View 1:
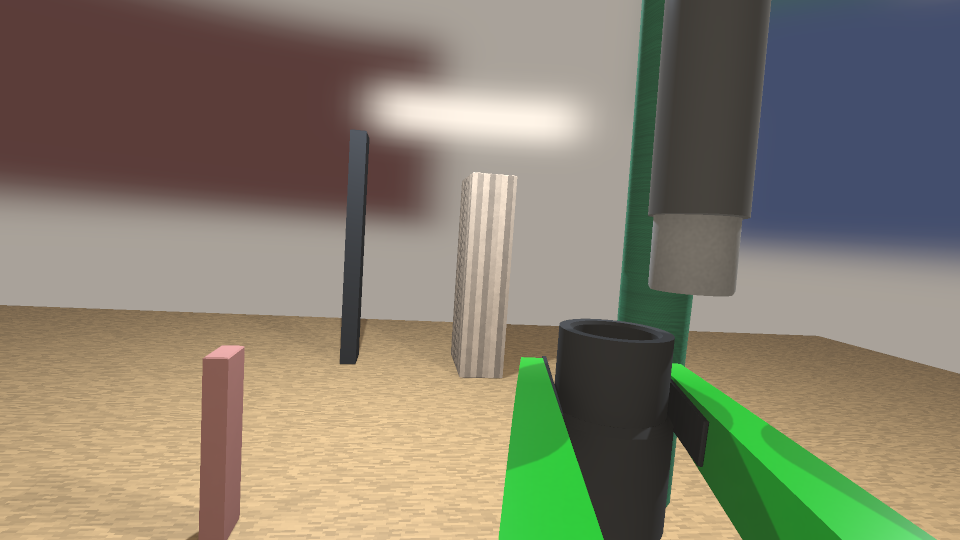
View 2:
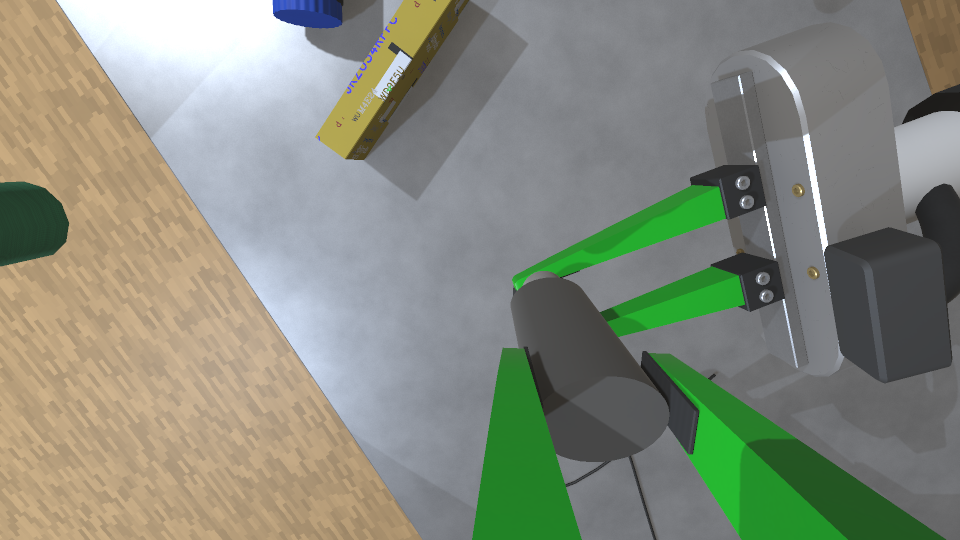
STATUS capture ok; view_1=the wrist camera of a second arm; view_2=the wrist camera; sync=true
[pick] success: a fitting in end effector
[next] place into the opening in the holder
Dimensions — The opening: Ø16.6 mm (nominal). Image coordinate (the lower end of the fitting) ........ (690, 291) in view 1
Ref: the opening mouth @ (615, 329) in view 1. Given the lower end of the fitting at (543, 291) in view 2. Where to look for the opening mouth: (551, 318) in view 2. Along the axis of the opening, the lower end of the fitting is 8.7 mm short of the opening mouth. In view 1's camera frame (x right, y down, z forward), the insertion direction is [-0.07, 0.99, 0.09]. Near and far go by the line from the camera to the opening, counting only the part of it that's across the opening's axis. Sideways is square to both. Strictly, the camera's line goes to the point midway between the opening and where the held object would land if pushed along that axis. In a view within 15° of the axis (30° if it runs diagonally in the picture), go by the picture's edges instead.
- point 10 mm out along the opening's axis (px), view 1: (619, 279)
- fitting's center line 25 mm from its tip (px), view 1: (701, 163)
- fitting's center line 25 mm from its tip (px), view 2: (552, 313)
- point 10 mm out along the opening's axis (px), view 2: (555, 326)
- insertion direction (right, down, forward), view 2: [0.00, -0.22, 0.98]
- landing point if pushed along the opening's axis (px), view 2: (540, 285)
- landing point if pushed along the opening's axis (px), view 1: (685, 334)

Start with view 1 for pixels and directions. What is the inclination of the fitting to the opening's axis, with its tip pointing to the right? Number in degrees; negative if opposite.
0.9

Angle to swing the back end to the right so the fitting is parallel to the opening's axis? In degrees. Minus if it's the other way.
0.9

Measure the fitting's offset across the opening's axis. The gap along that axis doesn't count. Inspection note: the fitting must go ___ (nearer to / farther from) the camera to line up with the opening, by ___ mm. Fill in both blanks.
Nearer to, 5 mm

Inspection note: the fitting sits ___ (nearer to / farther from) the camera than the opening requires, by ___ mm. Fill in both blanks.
Farther from, 5 mm
